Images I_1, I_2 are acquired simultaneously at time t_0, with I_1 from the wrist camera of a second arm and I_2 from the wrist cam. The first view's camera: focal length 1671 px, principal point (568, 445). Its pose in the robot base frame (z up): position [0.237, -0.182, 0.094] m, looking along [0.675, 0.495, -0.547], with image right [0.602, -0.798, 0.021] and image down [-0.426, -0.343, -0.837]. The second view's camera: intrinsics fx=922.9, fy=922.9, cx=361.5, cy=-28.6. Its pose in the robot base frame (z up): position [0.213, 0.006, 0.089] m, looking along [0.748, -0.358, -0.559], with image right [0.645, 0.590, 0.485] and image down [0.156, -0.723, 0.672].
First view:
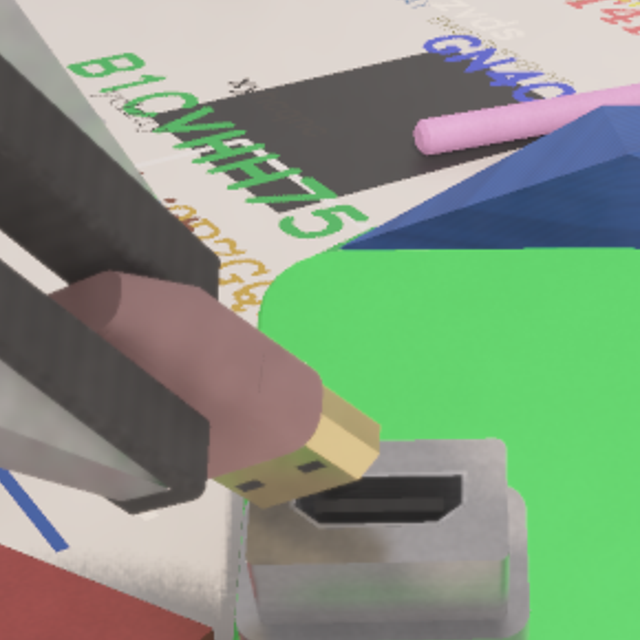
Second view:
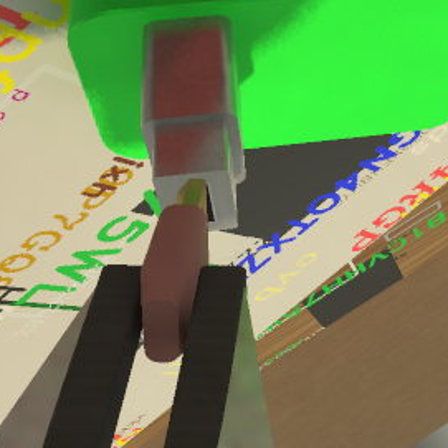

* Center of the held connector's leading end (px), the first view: (312, 471)
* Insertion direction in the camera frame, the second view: [-0.14, -0.75, 0.64]
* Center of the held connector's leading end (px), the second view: (193, 214)
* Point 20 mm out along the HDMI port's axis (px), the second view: (200, 317)
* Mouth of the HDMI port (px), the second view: (197, 204)
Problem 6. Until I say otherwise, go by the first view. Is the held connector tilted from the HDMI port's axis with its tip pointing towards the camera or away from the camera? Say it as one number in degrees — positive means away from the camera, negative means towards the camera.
+3
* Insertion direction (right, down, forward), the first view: [-0.04, 0.58, 0.81]
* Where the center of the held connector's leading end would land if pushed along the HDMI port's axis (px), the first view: (317, 501)
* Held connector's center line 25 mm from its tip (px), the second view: (166, 312)
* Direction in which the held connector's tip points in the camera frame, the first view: [0.48, 0.39, 0.79]
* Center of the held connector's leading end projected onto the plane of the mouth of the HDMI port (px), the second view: (193, 190)
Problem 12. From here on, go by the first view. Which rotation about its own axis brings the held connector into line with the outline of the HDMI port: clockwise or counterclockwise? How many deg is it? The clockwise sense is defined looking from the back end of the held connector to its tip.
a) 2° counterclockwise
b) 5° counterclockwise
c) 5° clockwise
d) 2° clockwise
a
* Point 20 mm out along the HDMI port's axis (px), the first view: (365, 354)
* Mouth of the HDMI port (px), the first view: (379, 499)
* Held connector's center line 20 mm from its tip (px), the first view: (152, 370)
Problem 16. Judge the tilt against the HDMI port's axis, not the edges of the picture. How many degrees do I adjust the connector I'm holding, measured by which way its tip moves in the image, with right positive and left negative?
-32°
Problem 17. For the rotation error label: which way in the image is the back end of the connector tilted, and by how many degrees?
Left, 32°
